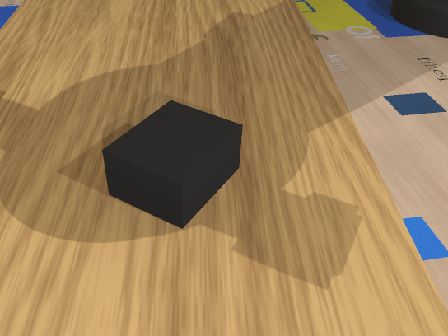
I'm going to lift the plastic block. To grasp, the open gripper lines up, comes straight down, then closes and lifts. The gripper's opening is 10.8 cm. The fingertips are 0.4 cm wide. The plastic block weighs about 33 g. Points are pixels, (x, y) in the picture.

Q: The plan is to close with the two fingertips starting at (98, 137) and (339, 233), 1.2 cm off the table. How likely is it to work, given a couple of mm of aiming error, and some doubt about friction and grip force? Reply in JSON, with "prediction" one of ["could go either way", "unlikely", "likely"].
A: {"prediction": "likely"}
